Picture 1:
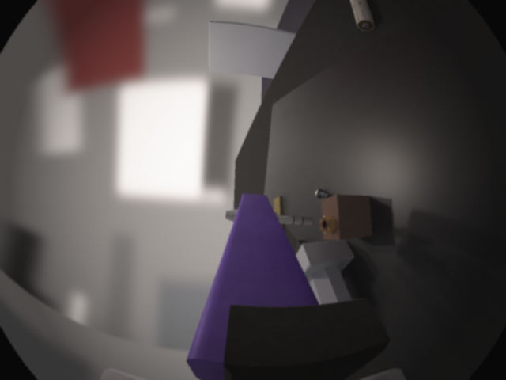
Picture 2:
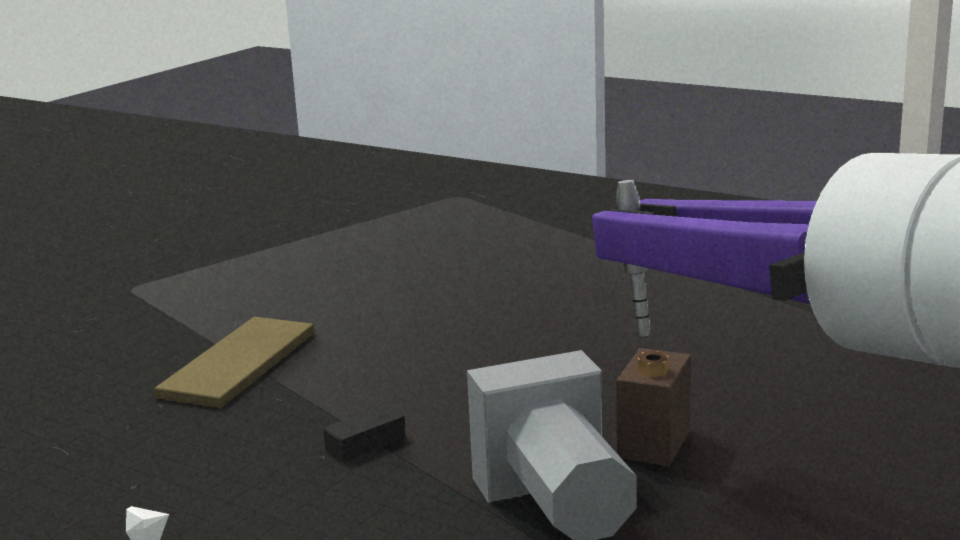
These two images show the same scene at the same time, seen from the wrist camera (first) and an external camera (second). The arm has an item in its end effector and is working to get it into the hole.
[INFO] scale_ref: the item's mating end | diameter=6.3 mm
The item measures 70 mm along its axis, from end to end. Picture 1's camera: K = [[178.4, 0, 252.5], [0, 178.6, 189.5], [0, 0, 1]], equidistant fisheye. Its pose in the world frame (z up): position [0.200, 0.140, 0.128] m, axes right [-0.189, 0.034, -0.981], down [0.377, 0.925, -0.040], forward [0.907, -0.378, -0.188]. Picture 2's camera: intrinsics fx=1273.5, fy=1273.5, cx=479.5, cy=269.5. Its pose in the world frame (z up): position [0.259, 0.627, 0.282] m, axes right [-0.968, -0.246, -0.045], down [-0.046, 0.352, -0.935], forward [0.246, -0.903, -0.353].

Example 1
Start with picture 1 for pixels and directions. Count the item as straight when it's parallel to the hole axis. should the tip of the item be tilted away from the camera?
yes
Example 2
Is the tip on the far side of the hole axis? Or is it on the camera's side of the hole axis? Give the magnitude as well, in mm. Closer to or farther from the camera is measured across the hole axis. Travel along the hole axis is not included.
5.1 mm to the far side
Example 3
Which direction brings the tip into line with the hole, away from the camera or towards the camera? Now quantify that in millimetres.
5.1 mm towards
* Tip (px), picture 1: [312, 221]
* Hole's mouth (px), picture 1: [324, 224]
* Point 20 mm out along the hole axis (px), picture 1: [302, 225]
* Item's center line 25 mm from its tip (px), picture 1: [282, 219]
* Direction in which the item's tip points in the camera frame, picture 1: [1.00, 0.09, 0.03]
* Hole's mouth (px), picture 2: [653, 357]
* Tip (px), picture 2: [644, 336]
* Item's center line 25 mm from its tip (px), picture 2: [637, 281]
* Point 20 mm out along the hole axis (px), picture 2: [653, 315]
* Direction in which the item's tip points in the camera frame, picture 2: [0.14, 0.97, 0.22]
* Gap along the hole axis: 8.1 mm
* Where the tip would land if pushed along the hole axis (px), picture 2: [644, 353]
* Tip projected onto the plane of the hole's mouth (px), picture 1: [320, 221]
